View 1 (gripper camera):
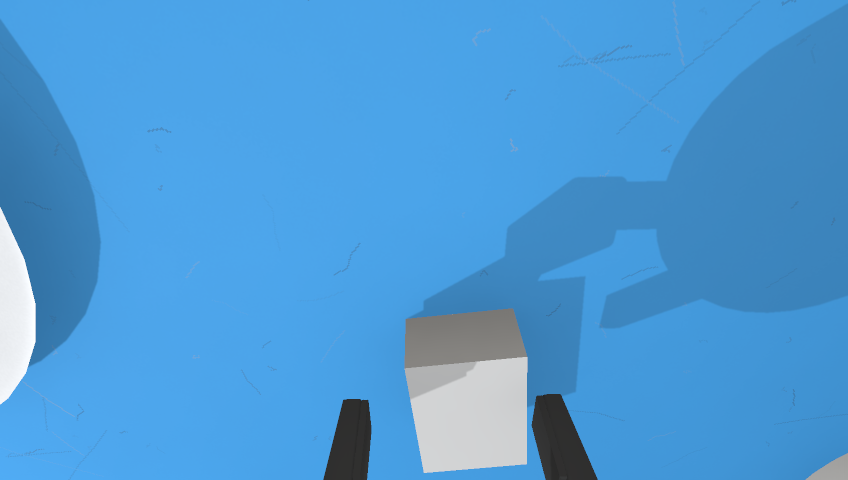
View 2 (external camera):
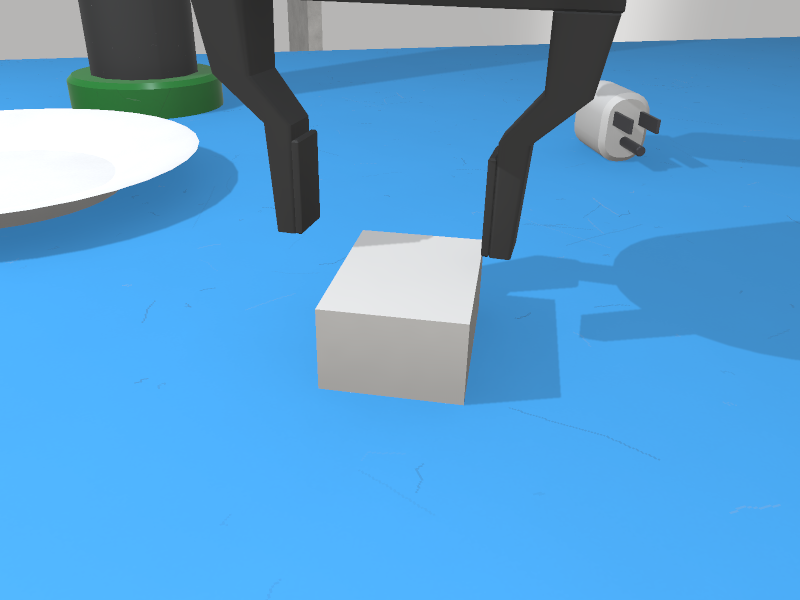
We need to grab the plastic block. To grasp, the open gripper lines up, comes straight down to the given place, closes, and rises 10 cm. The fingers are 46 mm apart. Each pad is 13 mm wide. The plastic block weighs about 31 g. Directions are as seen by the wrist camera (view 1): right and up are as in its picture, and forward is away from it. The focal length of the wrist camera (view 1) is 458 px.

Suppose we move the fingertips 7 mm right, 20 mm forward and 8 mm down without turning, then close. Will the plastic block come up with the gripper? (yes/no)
yes
